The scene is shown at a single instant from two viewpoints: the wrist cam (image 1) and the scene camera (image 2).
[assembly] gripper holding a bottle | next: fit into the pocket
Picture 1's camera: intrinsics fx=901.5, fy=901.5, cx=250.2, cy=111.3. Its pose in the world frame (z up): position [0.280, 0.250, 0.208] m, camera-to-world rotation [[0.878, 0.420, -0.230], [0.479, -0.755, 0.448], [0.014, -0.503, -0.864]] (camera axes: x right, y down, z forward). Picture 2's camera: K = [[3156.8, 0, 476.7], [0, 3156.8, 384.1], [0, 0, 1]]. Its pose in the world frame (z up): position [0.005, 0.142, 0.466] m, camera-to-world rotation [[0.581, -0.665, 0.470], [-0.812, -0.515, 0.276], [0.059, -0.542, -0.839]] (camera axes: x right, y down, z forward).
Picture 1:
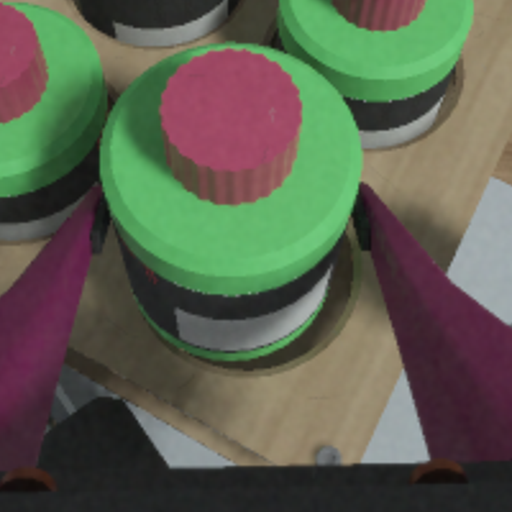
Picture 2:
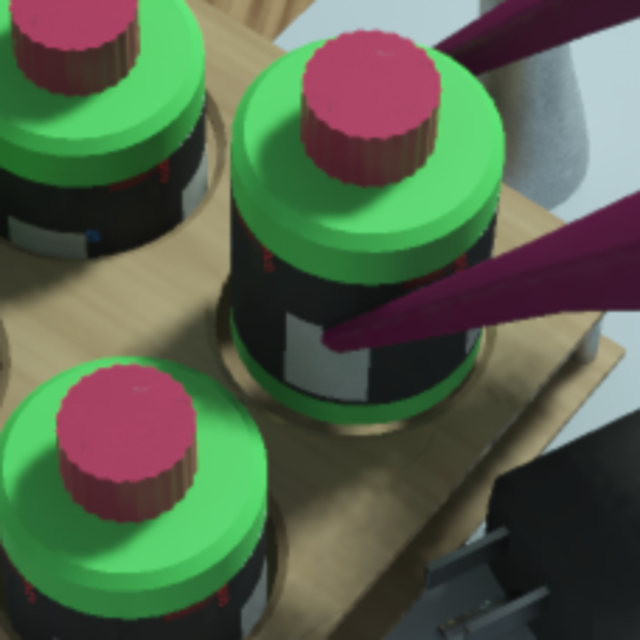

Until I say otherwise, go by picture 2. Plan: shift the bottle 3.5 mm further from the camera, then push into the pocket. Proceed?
Yes. It's already straight, so go ahead.
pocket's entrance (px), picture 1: x=246, y=260
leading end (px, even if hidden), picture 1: x=230, y=262
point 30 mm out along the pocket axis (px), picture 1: x=248, y=201
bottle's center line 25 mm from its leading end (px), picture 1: x=230, y=214
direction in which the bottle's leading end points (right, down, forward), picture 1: [-0.02, 0.50, 0.87]
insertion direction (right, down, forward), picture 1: [-0.01, 0.50, 0.86]
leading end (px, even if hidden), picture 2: x=356, y=325
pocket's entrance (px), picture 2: x=351, y=316
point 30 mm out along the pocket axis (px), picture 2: x=356, y=211
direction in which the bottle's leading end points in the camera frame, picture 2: [-0.07, 0.55, 0.83]
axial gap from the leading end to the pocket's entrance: 2.5 mm
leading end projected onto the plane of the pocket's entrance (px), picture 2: x=356, y=334
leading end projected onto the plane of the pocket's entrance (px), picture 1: x=230, y=266
